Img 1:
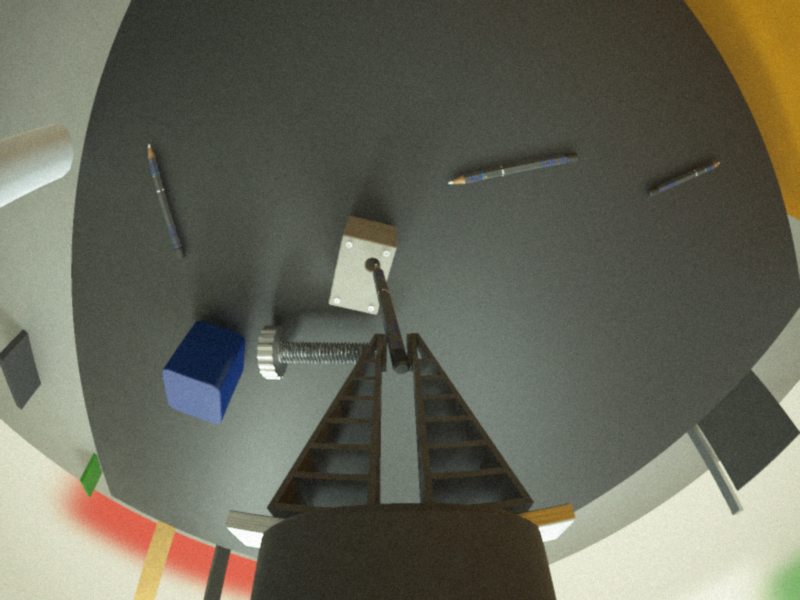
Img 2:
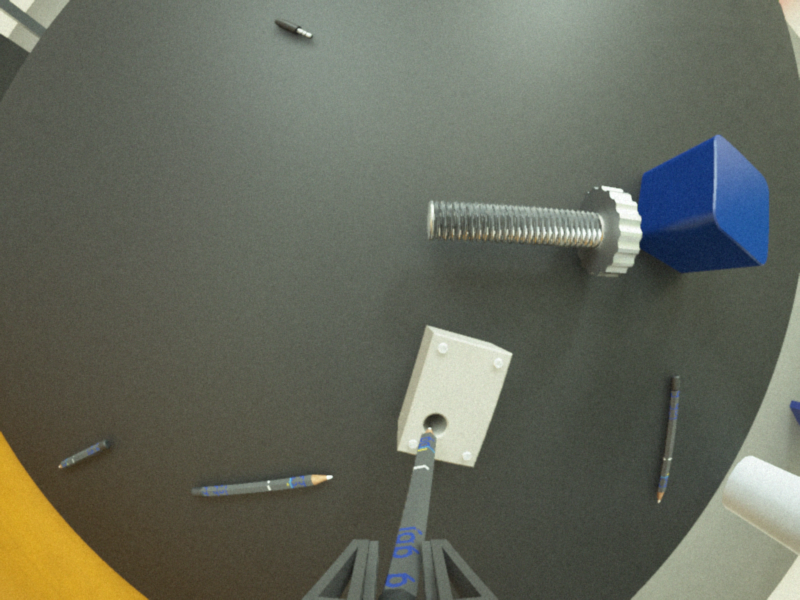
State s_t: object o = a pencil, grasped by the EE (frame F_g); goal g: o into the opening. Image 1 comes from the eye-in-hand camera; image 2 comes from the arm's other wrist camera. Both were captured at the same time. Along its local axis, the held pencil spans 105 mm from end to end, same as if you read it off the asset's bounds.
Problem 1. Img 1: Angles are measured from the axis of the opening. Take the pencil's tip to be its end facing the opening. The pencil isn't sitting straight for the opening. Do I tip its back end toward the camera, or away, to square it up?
Away
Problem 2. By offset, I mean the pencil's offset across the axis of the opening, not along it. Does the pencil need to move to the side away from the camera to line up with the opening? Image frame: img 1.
Yes
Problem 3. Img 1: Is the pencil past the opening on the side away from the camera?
No
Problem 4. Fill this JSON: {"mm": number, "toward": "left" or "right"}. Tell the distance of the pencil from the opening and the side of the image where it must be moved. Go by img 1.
{"mm": 2.4, "toward": "left"}
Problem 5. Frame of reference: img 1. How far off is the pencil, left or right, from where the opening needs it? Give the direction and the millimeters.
2.4 mm right
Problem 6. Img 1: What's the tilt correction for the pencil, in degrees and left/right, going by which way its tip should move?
7.9° right
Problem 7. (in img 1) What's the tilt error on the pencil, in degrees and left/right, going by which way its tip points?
7.9° left
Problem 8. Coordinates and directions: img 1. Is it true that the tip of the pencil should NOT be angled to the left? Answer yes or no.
yes
